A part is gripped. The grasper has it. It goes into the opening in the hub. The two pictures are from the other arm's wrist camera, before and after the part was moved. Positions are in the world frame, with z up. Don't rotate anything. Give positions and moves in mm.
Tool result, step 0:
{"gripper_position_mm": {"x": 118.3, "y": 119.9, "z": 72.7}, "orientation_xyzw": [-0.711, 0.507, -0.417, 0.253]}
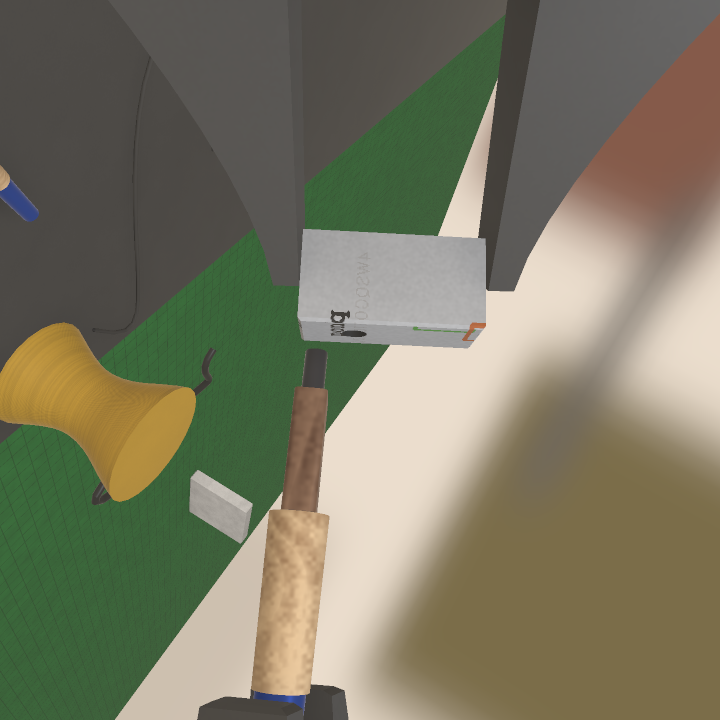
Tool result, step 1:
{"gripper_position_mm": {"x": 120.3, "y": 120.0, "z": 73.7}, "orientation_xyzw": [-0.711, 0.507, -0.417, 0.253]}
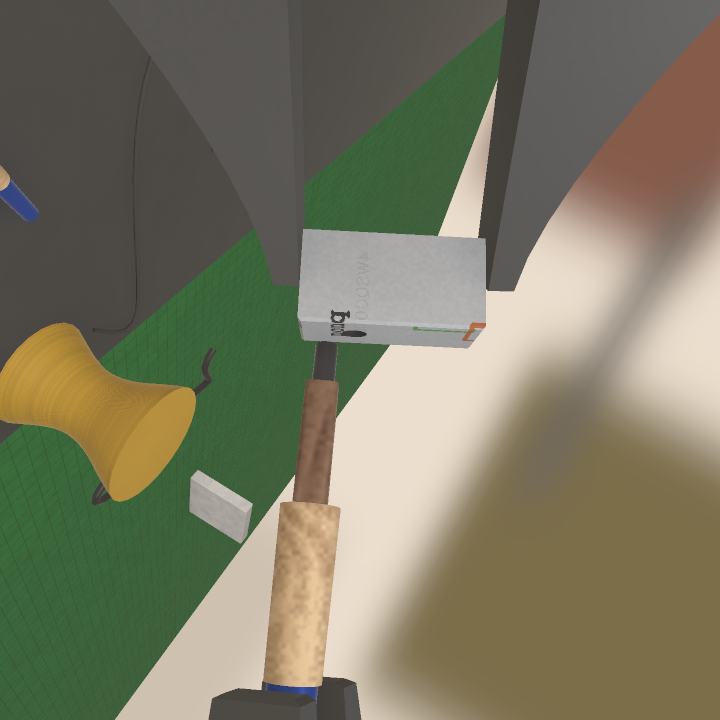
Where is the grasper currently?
{"x": 120.3, "y": 120.0, "z": 73.7}
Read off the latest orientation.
[-0.711, 0.507, -0.417, 0.253]
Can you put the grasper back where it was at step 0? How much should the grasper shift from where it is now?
{"x": -2.0, "y": -0.1, "z": -1.0}
